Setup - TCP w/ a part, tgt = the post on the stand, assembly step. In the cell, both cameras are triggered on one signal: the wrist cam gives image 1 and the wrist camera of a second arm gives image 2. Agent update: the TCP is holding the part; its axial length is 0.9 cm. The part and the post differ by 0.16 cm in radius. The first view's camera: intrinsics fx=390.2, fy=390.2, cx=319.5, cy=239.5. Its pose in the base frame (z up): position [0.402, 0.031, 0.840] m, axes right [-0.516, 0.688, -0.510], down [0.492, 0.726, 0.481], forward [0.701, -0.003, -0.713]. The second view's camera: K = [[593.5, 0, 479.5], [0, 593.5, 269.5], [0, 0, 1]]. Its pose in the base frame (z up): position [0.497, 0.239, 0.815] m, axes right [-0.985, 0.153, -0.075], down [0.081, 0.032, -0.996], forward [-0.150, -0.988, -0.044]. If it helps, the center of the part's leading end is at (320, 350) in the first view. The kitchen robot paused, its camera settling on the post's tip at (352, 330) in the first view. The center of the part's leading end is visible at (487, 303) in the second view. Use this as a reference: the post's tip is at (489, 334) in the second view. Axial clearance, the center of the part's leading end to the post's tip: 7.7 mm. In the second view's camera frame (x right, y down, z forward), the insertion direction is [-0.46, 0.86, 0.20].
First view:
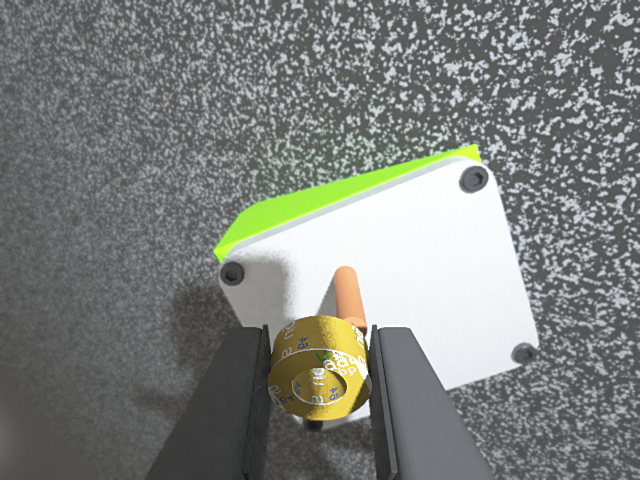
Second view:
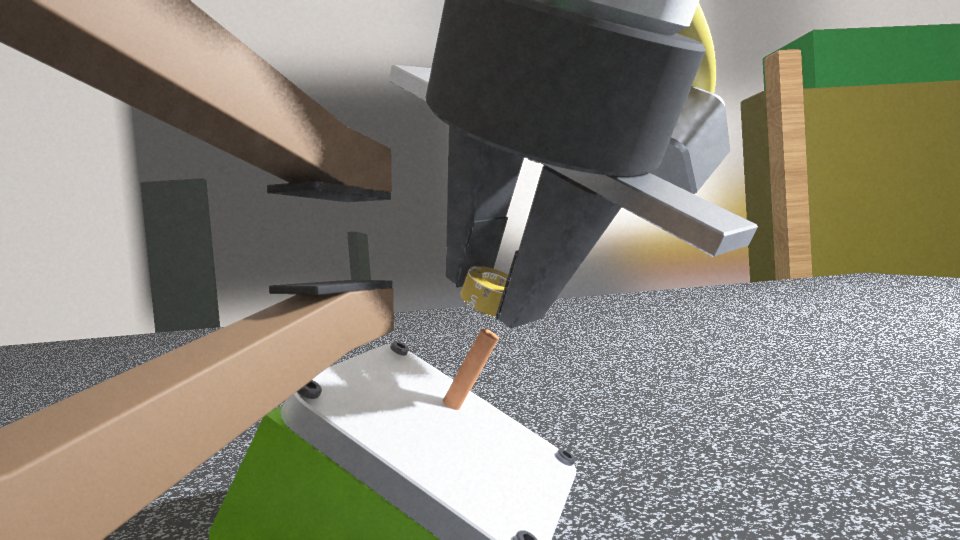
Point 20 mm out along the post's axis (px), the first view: (361, 396)
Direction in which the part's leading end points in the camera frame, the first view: [0.03, -0.51, 0.86]
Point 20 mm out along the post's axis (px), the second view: (519, 281)
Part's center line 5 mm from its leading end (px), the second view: (492, 289)
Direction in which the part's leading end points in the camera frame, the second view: [-0.32, 0.88, 0.34]
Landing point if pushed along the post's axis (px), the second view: (476, 322)
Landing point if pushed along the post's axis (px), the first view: (320, 329)
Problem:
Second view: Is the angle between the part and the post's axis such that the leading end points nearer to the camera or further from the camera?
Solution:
Further
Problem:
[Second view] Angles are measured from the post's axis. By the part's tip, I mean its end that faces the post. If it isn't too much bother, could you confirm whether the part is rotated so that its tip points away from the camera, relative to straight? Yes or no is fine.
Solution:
Yes
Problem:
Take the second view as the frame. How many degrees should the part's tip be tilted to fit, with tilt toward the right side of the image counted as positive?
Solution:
-7°
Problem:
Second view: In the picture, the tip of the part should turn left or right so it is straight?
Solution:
left
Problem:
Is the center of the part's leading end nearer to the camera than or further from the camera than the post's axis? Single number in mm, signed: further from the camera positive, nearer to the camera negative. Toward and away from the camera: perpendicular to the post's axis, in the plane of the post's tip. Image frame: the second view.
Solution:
+4
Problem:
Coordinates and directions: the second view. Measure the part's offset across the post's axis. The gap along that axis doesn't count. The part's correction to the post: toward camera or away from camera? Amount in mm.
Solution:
Toward camera, 4 mm.
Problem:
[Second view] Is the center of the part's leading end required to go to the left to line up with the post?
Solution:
No
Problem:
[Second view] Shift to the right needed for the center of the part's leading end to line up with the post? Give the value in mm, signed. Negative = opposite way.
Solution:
+6
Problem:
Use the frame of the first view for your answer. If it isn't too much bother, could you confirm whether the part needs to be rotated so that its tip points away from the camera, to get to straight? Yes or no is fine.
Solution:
Yes
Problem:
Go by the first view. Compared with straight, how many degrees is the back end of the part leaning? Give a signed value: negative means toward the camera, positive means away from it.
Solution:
+11°
